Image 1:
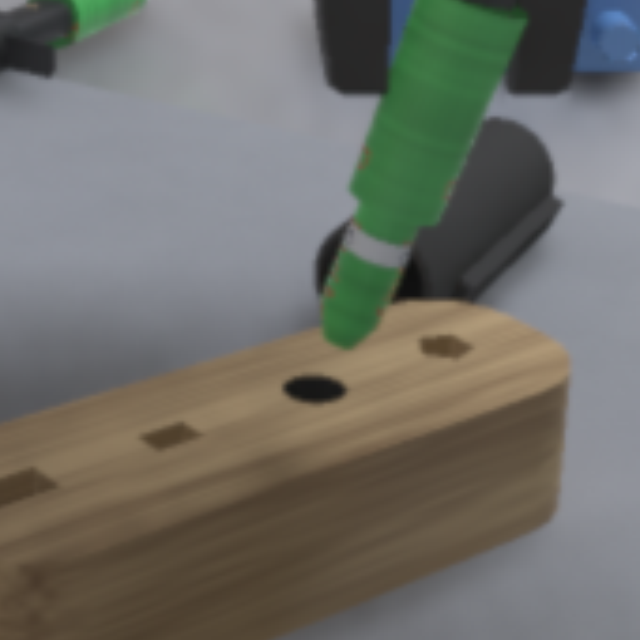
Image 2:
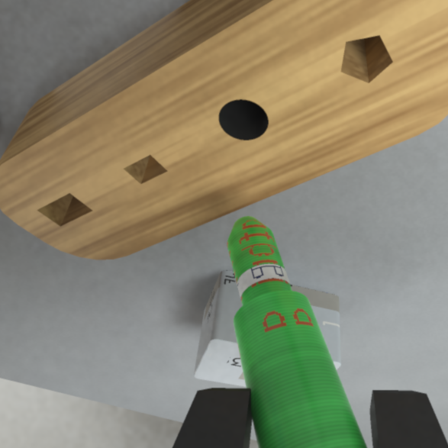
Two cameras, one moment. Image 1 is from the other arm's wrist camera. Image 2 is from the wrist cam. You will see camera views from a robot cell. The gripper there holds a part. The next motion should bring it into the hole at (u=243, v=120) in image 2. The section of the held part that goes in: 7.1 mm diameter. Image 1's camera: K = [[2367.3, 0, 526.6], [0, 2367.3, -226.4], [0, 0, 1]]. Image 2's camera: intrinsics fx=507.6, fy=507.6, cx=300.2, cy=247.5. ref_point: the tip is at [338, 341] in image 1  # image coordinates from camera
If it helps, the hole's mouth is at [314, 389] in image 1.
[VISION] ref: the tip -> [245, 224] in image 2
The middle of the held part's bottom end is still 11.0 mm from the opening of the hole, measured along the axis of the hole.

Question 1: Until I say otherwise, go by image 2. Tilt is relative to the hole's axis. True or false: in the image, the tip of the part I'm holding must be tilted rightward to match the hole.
True

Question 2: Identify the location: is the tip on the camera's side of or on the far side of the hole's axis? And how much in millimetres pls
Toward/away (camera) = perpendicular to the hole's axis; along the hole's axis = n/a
11 mm to the far side

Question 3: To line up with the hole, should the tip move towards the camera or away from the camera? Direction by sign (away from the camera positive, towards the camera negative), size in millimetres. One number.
-11
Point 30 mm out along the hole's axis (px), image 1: [331, 139]
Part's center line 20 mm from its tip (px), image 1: [404, 175]
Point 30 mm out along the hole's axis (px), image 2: [219, 286]
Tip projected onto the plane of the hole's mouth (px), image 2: [251, 175]
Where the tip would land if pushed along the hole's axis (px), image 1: [332, 434]
